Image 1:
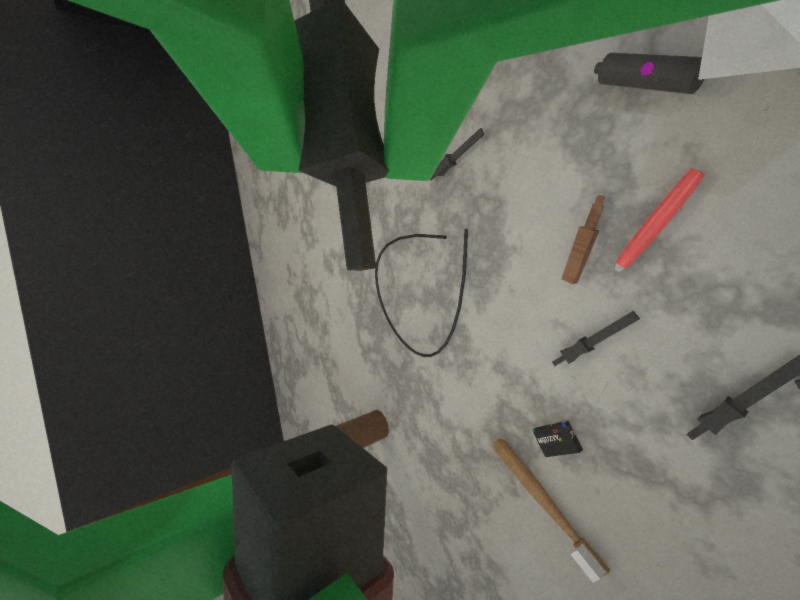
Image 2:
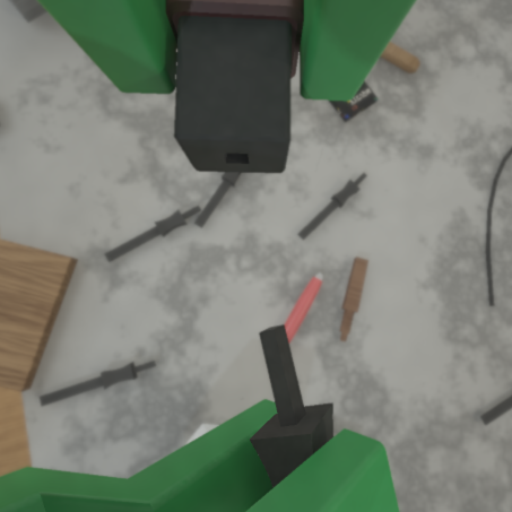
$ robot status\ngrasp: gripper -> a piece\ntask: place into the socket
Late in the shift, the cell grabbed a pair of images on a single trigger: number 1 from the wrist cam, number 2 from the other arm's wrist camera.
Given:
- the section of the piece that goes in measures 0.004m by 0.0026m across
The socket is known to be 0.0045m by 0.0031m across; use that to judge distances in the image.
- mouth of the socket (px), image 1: (309, 463)
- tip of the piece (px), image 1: (362, 269)
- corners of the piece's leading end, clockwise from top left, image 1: (346, 270), (363, 267), (376, 268), (360, 271)
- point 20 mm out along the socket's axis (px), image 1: (310, 303)
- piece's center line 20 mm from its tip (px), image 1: (344, 128)
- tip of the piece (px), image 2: (271, 328)
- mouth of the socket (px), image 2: (236, 158)
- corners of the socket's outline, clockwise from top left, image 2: (222, 152), (247, 153), (249, 163), (226, 163)
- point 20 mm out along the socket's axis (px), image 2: (233, 313)
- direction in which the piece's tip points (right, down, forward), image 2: [-0.24, -0.96, 0.11]
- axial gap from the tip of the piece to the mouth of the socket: 23 mm
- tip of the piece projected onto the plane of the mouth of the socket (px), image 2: (273, 179)
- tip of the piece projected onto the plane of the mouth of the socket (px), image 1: (357, 419)
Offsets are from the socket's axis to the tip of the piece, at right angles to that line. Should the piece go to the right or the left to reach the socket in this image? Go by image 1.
The left
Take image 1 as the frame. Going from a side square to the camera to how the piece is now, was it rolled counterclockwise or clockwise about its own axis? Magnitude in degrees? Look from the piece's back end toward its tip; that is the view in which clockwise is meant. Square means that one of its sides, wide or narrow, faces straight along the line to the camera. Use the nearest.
28° clockwise
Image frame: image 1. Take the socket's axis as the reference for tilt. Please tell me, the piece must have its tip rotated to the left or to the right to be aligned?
To the left.
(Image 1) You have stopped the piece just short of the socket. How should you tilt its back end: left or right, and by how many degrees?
Right, 8°
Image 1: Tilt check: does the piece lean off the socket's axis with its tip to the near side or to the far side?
near side
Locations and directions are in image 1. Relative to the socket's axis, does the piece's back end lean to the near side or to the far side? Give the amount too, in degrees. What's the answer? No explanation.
12° to the far side
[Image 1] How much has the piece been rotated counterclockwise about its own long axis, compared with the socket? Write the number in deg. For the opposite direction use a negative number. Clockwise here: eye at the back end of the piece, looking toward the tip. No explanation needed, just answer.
+26
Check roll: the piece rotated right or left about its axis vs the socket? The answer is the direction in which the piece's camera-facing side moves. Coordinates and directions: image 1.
right
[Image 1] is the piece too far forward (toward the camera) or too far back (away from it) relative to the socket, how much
too far back, 10 mm
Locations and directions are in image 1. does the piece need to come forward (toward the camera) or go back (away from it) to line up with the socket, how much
forward, 10 mm
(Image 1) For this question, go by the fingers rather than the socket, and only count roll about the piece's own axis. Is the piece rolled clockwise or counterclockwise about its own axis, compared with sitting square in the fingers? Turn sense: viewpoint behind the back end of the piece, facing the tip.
clockwise
